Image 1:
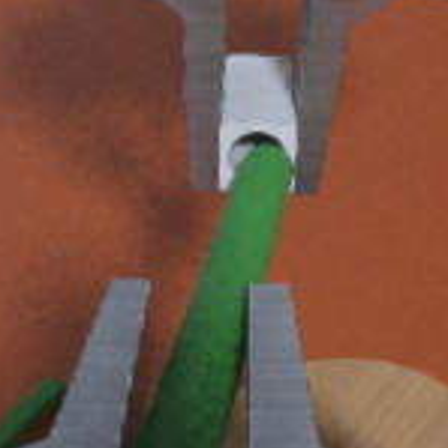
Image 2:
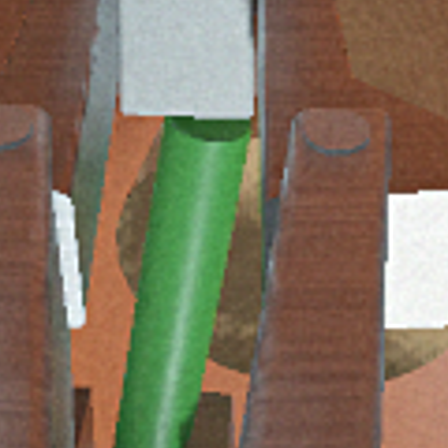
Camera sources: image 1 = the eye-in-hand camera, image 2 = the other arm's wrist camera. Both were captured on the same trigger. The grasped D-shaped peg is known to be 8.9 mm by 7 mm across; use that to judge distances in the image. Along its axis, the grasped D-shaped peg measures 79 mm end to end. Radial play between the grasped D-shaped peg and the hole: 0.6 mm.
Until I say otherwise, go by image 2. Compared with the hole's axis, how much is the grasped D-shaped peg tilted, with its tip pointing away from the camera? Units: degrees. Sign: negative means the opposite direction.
-1

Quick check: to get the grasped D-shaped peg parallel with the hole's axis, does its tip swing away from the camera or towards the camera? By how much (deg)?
away, 1°

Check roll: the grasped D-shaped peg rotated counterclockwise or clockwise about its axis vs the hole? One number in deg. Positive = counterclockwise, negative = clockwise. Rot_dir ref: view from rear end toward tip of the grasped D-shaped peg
-8
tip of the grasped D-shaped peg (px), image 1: [268, 167]
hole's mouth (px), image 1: [257, 158]
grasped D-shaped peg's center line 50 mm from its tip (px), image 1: [211, 345]
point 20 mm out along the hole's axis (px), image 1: [257, 215]
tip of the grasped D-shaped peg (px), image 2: [209, 116]
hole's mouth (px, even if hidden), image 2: [191, 85]
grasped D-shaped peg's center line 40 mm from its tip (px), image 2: [159, 398]
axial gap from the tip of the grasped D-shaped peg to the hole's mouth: 3.5 mm
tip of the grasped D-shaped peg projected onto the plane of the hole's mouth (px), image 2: [209, 86]
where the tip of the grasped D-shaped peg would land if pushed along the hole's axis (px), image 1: [268, 158]
